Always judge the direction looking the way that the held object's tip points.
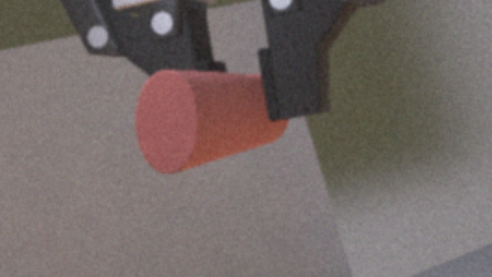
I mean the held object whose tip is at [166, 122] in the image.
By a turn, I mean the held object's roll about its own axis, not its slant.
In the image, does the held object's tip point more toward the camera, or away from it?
Toward
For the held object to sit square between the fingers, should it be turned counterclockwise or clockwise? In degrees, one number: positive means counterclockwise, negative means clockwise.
-9
